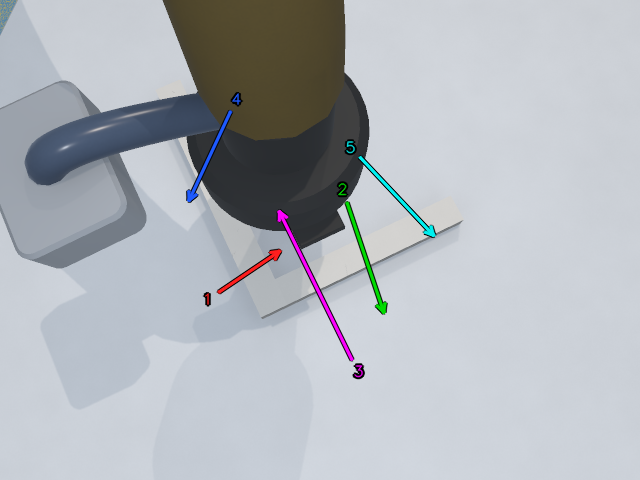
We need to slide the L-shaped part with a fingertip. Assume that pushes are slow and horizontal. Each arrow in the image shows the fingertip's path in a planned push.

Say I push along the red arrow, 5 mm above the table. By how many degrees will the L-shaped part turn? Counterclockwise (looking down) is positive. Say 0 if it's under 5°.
14
